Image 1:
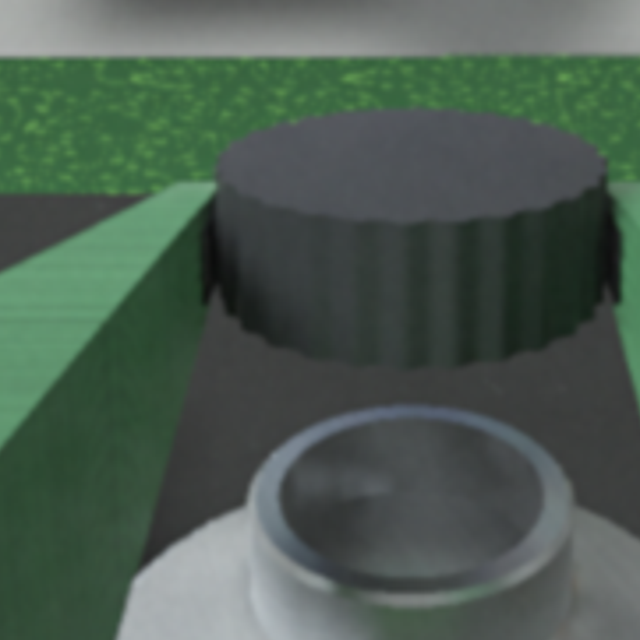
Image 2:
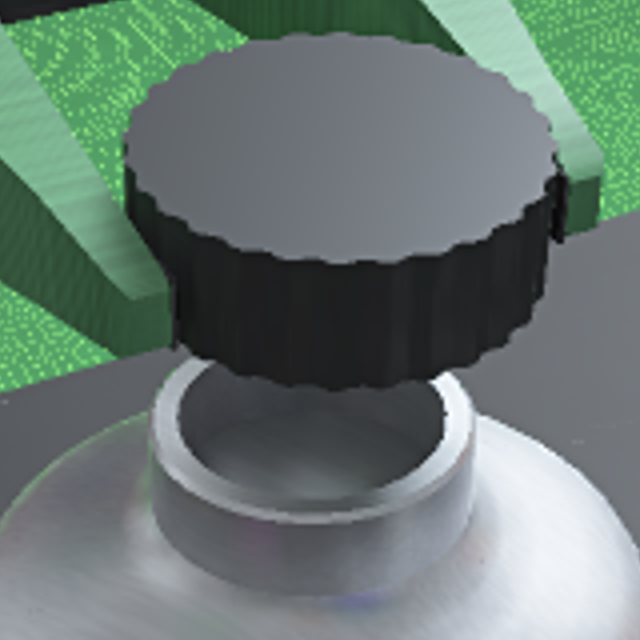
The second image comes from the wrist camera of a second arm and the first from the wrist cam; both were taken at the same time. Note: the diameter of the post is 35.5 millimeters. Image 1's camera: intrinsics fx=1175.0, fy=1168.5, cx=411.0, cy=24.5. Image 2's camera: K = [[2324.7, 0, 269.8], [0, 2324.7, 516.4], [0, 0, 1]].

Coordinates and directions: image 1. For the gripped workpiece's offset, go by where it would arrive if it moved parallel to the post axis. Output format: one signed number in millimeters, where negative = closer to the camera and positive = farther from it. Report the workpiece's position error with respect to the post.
5

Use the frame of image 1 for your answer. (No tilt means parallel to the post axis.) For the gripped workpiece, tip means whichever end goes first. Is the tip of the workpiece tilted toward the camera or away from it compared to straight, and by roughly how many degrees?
Toward the camera, 2.0°
